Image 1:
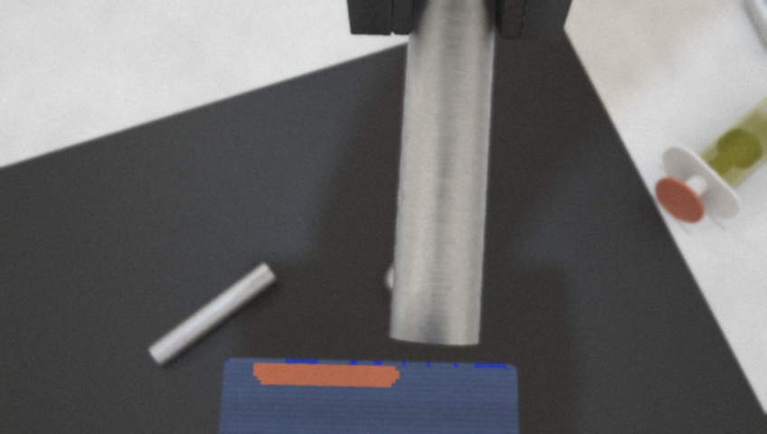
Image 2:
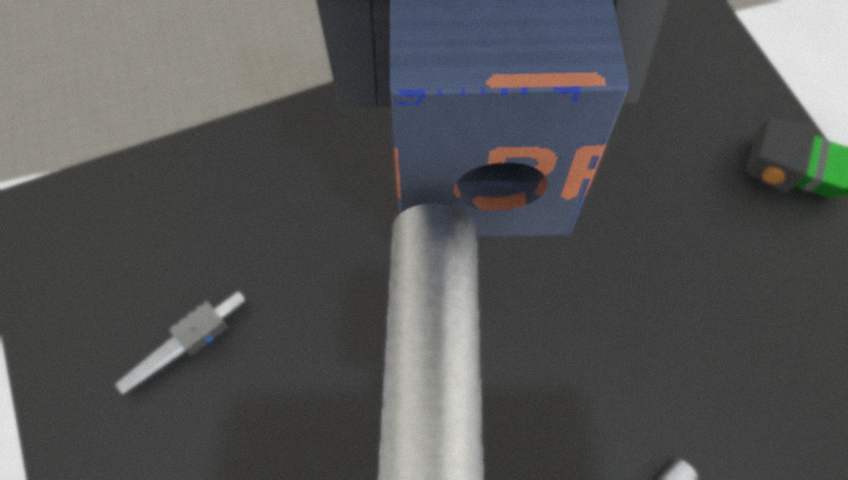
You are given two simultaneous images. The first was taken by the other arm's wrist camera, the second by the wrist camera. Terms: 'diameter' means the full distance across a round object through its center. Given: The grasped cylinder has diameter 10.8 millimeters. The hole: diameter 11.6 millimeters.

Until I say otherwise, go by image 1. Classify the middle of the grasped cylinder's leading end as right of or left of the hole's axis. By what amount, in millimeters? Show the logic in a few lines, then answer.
Tip at (433, 338), hole at (363, 363)
Gap along the axis ≈ 3.1 mm
Pushed straight in, it lands at (433, 365)
Its miss has a component of 69.6 px right
Scale that way ≈ 8.6 px/mm
Offset = 69.6 / 8.6 = 8.1 mm
Answer: 8.1 mm right

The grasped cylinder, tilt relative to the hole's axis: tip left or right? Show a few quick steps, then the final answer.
Tip at (433, 338)
30 mm back along its center line: (447, 98)
If it were straight, that would be at (434, 109)
The difference has a component of 11.0 px right
At about 7.74 px/mm, that's 11.0 / 7.74 = 1.4 mm
Its tail end leans asin(1.4 / 30) = 3° that way, so its tip points left
Answer: left

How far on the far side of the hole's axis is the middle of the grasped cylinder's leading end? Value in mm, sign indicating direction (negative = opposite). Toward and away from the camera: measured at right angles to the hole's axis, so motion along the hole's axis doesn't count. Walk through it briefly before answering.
Image 1: tip at (433, 338), hole at (363, 363)
Image 2: tip at (434, 229), hole at (500, 188)
Let g be the gap along the axis, d the offset away from image 1's camera, and s the offset to the right in image 1
s ≈ 8.1 mm
In image 1 it looks 3.1 mm out along the axis: 1.0 g - 0.01 d = 3.1
In image 2 it looks 4.6 mm out along the axis: 0.86 g + 0.51 d - 0.09 s = 4.6
Solving: g = 3.2 mm, d = 5.1 mm
Answer: +5.1

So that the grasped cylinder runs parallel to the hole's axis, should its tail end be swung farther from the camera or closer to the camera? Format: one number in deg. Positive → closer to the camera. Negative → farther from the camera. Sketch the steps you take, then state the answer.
Tip at (433, 338)
30 mm back along its center line: (447, 98)
If it were straight, that would be at (434, 109)
The difference has a component of 14.3 px closer to the camera
At about 3.26 px/mm, that's 14.3 / 3.26 = 4.4 mm
Its tail end leans asin(4.4 / 30) = 8° that way, so its tip points farther from the camera
Answer: -8
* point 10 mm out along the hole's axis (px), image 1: (366, 274)
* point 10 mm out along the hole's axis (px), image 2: (506, 260)
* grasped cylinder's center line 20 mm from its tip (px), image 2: (432, 372)
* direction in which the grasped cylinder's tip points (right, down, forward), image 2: [0.02, -0.81, 0.58]
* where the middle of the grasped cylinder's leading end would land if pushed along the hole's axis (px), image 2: (433, 208)
